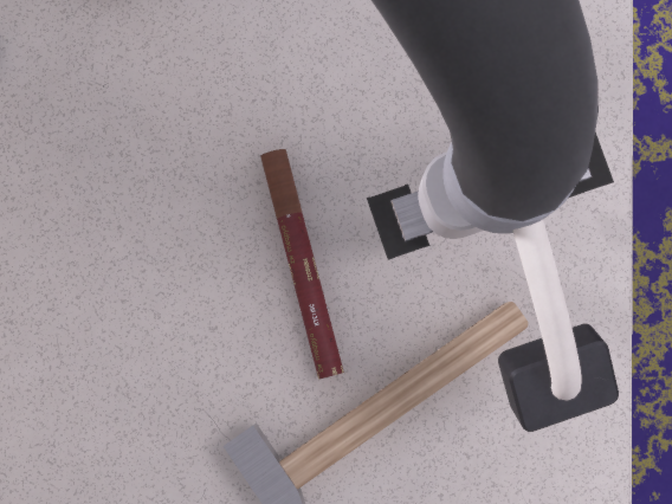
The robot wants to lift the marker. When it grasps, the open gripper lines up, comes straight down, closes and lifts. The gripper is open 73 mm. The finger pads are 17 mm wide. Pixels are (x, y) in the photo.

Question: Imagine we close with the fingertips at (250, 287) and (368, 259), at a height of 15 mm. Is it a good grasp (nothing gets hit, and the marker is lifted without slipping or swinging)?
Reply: No
